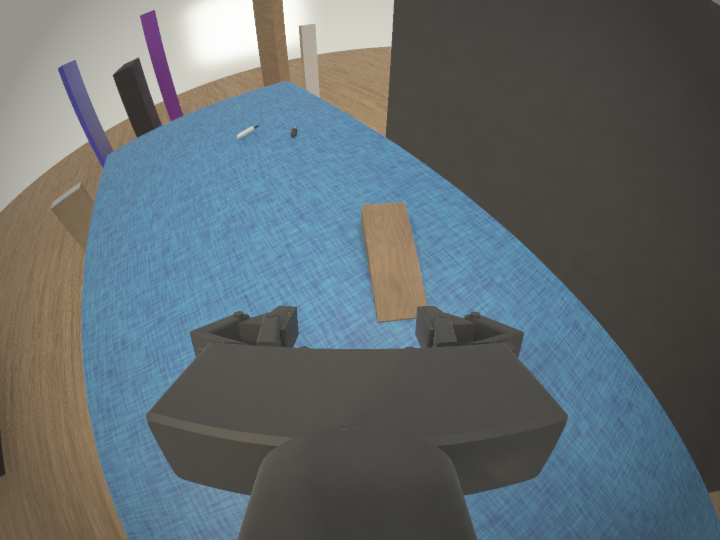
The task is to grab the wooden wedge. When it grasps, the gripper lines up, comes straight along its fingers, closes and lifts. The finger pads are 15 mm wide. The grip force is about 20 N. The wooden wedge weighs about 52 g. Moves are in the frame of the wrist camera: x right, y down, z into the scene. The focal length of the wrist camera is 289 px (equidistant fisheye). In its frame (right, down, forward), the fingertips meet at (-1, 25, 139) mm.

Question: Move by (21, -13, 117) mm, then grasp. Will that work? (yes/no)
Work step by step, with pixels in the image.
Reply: Open fingertips: (349, 283) and (414, 283)
Their height above the table: 11 mm
Way in: a finger hits the wooden wedge at (418, 292).
Answer: no
